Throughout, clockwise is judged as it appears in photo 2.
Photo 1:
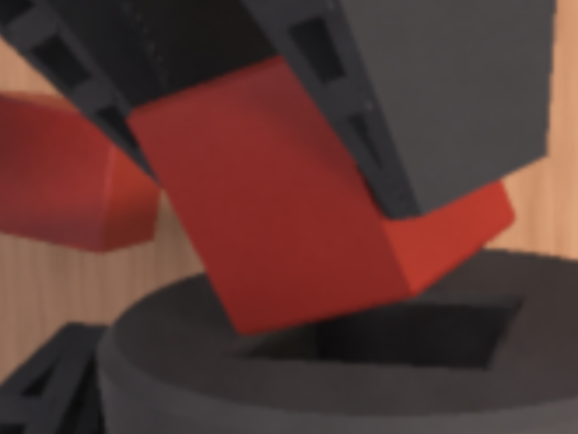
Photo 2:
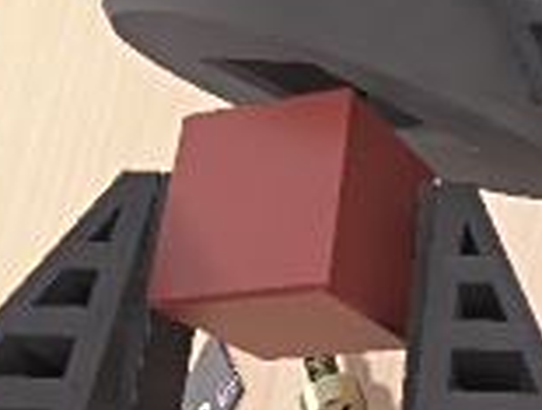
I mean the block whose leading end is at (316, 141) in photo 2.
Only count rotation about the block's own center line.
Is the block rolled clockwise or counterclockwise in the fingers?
counterclockwise

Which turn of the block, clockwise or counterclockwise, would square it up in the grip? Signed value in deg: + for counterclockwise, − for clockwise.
-21

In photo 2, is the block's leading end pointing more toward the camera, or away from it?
away
